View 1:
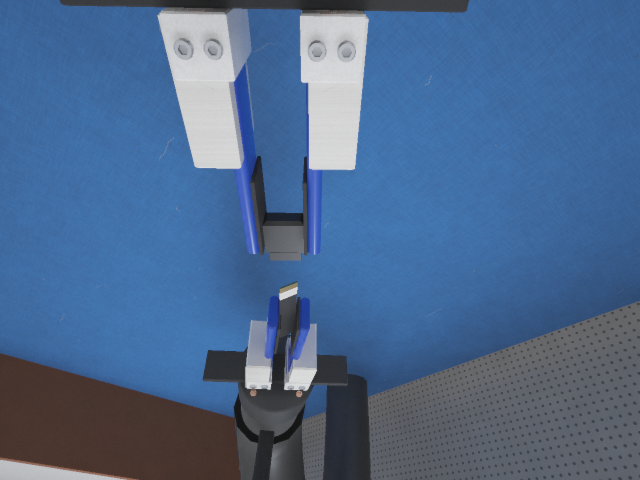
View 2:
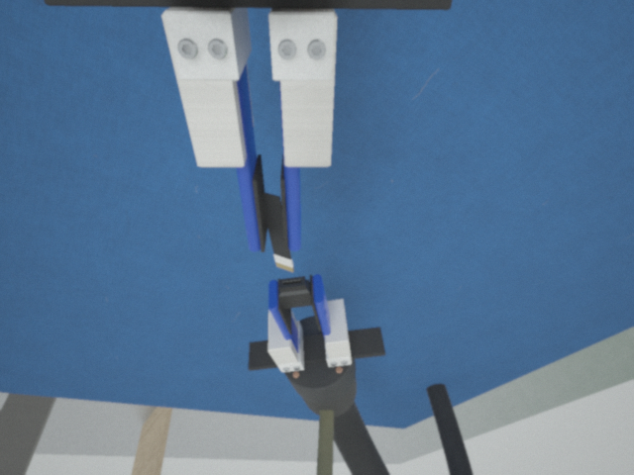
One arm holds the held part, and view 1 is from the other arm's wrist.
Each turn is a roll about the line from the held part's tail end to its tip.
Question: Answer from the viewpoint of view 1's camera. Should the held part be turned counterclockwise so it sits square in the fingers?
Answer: No
